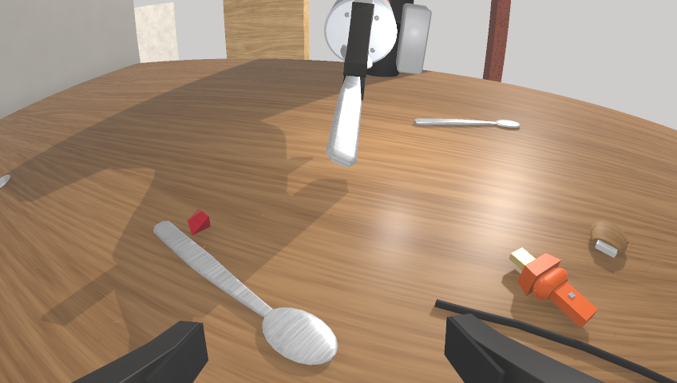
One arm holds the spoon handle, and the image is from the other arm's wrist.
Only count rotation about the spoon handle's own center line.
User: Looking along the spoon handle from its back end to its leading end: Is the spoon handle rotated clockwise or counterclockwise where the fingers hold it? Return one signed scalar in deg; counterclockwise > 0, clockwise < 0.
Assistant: 20
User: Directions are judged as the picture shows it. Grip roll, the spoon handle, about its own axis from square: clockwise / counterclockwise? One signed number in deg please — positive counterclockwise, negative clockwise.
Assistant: -20
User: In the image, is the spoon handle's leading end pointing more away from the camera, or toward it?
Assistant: toward
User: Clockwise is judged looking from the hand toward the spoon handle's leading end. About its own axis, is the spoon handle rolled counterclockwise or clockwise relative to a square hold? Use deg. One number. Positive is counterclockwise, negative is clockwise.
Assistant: 20
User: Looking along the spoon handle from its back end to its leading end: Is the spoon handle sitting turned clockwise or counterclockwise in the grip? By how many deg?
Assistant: counterclockwise, 20°
